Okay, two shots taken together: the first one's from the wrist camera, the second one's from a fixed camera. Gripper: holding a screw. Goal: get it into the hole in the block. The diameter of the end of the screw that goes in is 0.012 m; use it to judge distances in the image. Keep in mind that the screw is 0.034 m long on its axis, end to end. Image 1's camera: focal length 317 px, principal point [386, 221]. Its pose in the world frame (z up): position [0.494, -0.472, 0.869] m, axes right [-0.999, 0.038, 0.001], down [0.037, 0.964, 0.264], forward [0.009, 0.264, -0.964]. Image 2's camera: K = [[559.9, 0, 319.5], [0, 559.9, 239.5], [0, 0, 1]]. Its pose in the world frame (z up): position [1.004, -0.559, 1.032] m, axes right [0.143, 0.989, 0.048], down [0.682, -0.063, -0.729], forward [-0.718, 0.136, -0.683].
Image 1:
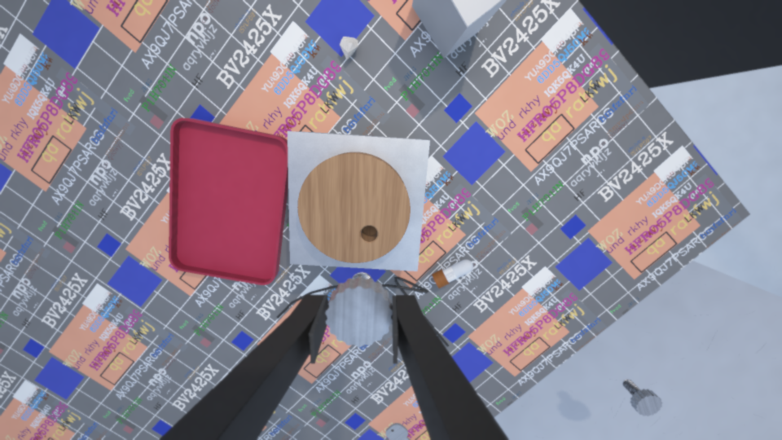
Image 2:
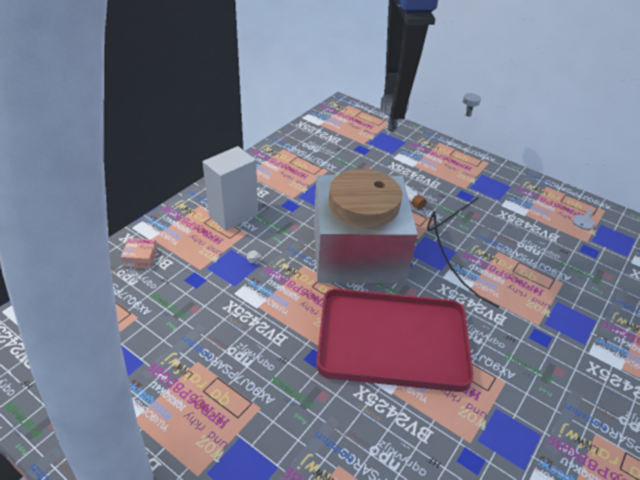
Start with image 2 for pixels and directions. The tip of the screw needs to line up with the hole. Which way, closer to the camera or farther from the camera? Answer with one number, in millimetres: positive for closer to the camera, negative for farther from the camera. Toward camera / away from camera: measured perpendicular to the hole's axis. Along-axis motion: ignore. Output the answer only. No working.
0.9
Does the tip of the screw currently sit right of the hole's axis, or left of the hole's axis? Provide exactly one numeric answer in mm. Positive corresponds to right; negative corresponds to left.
3.6
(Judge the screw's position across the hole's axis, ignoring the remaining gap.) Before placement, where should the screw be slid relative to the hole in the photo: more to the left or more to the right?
It should be slid more to the left.
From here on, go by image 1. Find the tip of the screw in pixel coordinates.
[361, 282]
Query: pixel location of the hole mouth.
[369, 234]
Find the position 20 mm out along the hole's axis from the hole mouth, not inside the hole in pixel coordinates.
[367, 242]
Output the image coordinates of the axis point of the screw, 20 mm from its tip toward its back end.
[360, 300]
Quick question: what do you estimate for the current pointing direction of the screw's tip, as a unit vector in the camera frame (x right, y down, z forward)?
[-0.04, -0.25, 0.97]
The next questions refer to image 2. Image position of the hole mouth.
[379, 184]
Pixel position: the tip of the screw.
[391, 129]
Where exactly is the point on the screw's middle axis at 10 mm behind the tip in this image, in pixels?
[392, 121]
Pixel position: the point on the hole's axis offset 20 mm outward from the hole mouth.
[381, 169]
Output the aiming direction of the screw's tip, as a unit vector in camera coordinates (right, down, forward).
[-0.03, 0.76, 0.65]
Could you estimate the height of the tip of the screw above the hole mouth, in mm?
72.2
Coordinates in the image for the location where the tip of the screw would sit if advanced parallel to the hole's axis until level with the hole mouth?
[382, 184]
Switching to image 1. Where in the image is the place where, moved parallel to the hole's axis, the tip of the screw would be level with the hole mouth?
[369, 238]
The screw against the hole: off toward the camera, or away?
away
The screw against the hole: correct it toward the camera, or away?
toward the camera
